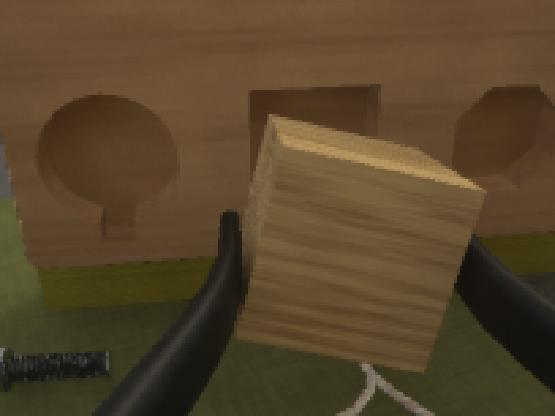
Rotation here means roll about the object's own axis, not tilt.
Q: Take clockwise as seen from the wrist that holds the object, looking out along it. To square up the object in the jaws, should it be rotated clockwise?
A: no
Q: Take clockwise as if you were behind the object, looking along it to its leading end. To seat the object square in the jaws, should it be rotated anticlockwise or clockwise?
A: anticlockwise
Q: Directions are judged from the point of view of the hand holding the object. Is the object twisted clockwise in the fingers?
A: yes
